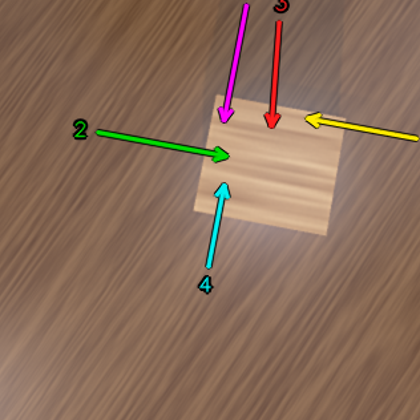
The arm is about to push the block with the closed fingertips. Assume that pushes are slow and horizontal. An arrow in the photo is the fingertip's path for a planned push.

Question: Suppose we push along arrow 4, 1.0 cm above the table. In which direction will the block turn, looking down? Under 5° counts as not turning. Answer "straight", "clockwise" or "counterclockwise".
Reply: clockwise
